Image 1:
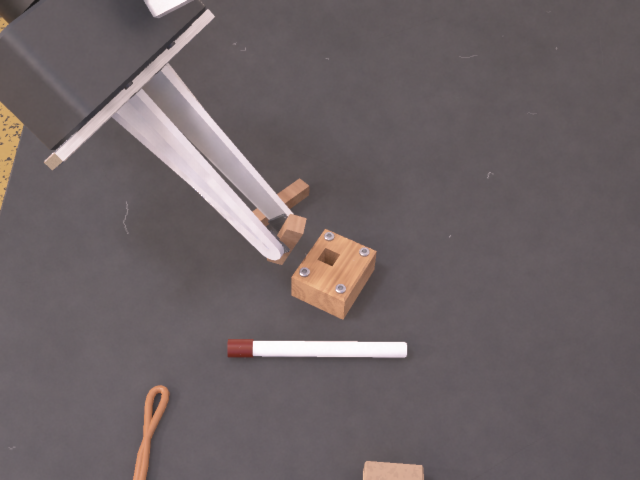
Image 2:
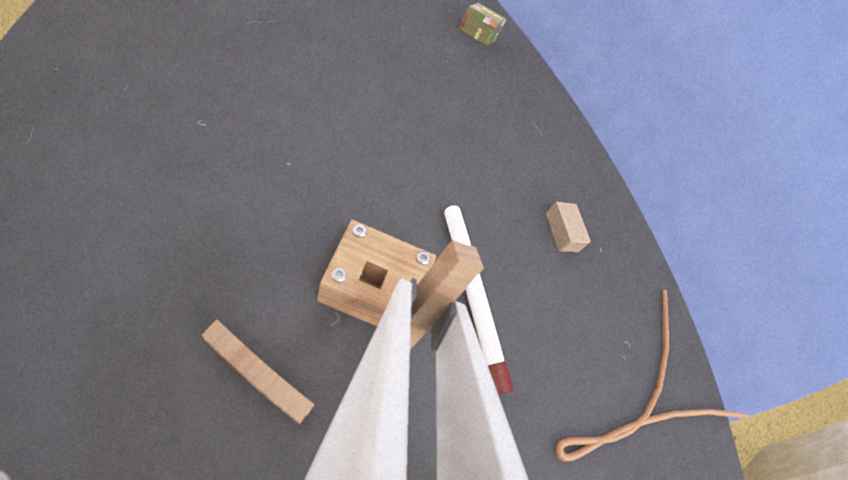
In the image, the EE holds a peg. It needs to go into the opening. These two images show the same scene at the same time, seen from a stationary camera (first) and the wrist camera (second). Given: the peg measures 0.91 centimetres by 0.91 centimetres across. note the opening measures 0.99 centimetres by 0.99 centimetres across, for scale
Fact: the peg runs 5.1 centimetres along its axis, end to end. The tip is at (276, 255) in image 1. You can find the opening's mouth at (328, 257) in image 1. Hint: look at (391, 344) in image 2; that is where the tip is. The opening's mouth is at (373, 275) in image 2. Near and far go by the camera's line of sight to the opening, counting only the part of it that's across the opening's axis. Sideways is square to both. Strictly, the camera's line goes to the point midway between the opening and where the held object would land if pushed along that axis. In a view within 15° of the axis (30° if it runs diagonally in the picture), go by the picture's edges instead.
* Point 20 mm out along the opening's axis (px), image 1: (329, 235)
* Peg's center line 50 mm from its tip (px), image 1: (296, 224)
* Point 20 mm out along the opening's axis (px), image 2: (384, 251)
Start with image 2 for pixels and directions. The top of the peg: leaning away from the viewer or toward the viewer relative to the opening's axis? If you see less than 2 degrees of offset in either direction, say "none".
Away
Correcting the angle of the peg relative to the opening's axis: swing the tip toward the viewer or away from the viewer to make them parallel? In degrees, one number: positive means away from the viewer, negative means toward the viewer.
21
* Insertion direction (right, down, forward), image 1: [-0.02, 0.61, 0.79]
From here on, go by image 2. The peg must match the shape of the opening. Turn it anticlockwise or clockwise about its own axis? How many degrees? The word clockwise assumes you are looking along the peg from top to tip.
Clockwise, 20 degrees
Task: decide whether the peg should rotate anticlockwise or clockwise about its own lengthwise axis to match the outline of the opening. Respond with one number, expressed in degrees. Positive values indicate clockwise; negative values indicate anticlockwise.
20
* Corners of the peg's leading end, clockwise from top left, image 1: (270, 246), (285, 250), (282, 265), (266, 260)
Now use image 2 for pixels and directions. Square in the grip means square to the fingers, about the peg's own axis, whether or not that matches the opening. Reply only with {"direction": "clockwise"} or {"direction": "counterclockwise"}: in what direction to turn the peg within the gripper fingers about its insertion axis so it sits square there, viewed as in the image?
{"direction": "clockwise"}
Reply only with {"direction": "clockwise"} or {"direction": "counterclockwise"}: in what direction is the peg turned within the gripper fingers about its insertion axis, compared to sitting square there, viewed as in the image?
{"direction": "counterclockwise"}
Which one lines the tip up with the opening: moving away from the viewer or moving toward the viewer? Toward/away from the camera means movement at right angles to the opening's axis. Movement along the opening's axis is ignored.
Away
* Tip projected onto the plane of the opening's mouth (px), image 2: (389, 346)
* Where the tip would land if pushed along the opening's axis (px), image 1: (276, 258)
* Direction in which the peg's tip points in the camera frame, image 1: [-0.26, 0.34, 0.90]
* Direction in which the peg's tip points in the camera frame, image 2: [-0.50, 0.69, 0.53]
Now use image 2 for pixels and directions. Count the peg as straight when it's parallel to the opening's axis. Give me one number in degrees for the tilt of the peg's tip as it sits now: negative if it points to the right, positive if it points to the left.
+5°
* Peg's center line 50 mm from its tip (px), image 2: (466, 255)
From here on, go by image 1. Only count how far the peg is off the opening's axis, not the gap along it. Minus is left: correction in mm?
30 mm
